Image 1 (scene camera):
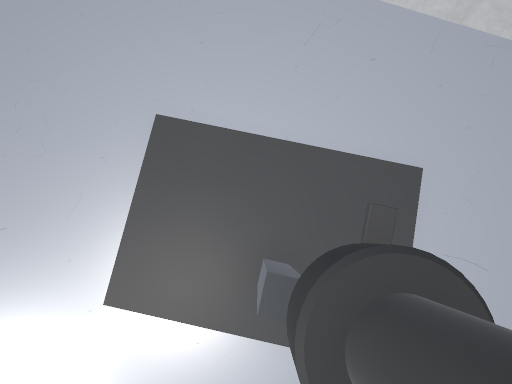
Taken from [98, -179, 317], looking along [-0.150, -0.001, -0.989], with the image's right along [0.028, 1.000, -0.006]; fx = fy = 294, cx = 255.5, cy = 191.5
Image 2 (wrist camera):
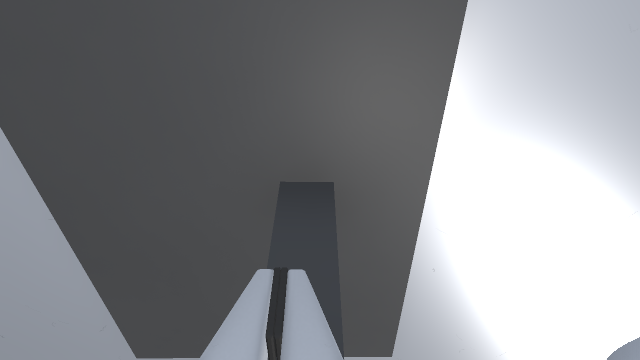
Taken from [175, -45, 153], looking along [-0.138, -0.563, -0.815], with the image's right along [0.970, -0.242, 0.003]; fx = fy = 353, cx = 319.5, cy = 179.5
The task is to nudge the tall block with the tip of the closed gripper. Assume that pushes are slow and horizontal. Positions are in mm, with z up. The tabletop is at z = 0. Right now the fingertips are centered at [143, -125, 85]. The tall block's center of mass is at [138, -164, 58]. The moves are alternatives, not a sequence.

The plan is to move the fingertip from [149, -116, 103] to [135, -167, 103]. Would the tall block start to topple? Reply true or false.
true

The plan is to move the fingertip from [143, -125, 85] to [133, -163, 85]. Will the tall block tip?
Yes.
